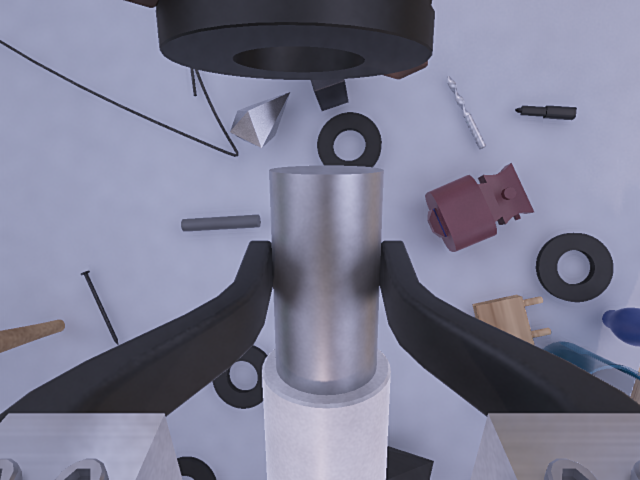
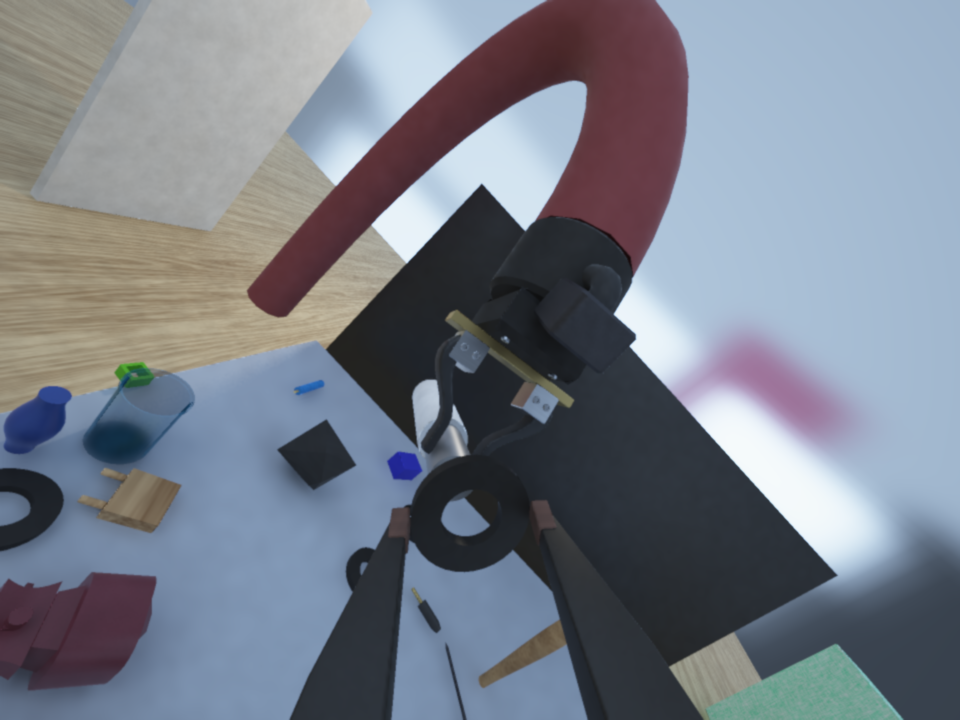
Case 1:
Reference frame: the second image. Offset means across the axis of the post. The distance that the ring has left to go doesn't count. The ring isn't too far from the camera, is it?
Yes, it is.
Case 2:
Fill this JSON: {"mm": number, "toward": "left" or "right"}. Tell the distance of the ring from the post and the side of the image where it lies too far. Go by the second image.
{"mm": 3.0, "toward": "right"}
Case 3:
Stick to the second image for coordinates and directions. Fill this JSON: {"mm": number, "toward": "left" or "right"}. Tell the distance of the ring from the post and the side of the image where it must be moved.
{"mm": 3.0, "toward": "left"}
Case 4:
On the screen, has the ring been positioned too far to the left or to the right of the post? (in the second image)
It has been positioned too far to the right.
